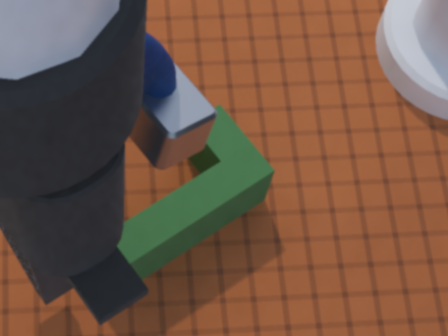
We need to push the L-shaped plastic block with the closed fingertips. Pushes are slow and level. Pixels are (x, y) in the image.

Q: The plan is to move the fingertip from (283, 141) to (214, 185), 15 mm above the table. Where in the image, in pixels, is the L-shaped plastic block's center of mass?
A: (192, 202)

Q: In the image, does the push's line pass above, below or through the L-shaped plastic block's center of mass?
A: Through it

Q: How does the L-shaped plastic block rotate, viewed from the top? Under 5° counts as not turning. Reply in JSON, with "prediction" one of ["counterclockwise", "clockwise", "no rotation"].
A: {"prediction": "no rotation"}
